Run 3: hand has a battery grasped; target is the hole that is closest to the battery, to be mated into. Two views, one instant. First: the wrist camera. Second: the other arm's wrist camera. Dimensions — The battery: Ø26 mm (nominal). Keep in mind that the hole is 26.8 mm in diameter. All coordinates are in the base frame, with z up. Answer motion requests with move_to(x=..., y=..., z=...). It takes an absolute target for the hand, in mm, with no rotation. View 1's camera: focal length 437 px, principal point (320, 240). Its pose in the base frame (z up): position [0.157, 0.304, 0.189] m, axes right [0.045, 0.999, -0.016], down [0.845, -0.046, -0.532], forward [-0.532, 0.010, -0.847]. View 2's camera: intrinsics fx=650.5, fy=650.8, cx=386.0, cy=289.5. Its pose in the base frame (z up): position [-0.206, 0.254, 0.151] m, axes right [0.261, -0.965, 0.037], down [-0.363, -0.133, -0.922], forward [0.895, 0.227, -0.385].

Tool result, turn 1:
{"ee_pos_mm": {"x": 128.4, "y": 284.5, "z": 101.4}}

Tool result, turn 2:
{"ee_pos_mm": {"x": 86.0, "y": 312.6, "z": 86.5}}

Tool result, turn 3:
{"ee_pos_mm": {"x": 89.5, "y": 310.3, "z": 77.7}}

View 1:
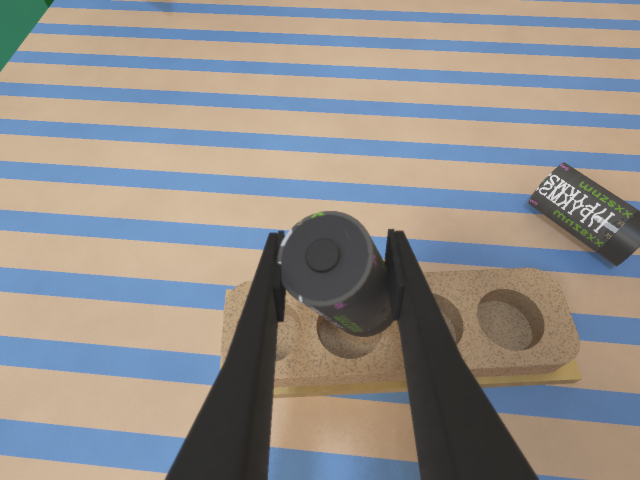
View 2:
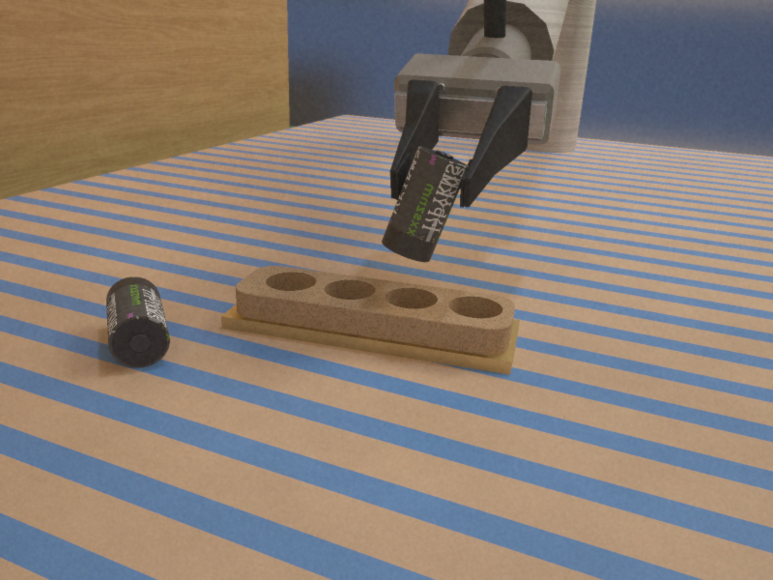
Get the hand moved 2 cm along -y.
move_to(x=89.5, y=290.3, z=77.7)
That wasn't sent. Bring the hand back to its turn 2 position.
move_to(x=86.0, y=312.6, z=86.5)
